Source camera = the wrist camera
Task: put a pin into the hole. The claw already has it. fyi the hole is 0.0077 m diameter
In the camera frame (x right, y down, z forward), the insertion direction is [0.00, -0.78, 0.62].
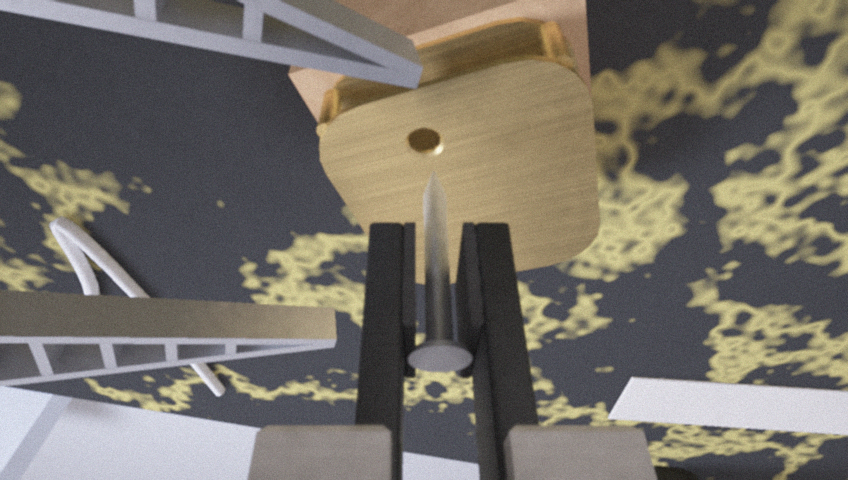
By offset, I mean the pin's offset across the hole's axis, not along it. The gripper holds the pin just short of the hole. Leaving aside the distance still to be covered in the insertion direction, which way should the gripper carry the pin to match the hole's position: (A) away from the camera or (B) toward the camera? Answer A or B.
B
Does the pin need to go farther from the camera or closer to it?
Closer to the camera, by 1 mm.
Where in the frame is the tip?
(433, 172)
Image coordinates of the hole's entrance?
(424, 143)
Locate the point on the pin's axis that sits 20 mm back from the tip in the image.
(436, 242)
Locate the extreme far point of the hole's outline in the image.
(424, 155)
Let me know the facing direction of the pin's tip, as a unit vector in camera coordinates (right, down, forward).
[0.00, -0.78, 0.62]
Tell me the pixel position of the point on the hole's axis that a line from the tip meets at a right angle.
(425, 169)
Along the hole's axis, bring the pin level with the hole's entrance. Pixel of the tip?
(433, 145)
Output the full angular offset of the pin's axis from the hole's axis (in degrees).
0
